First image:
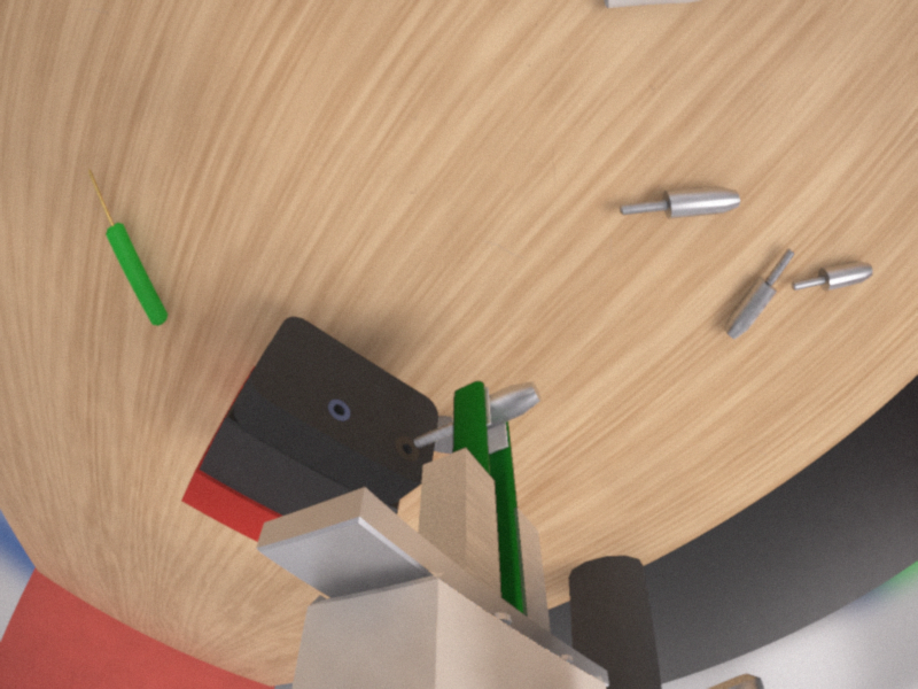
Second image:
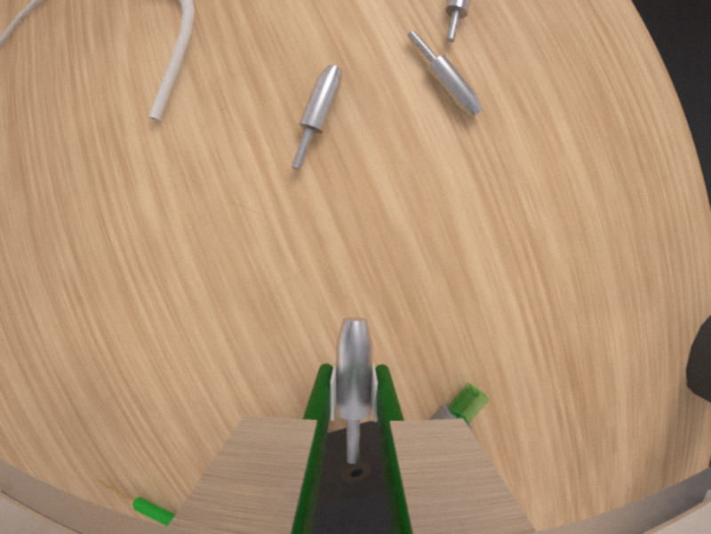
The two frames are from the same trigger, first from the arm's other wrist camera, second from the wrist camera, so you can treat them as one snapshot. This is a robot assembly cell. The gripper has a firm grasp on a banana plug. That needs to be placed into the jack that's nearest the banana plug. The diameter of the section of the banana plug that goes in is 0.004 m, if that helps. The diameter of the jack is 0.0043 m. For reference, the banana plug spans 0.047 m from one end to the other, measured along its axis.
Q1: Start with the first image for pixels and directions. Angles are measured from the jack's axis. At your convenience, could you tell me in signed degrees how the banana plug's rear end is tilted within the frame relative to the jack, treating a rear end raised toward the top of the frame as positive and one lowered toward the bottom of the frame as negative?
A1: -15°
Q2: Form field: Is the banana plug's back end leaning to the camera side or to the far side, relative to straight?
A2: The back end leans 14° to the far side.
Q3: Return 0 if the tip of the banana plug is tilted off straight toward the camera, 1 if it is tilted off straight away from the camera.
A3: 0
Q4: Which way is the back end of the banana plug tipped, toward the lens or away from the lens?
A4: Away from the lens
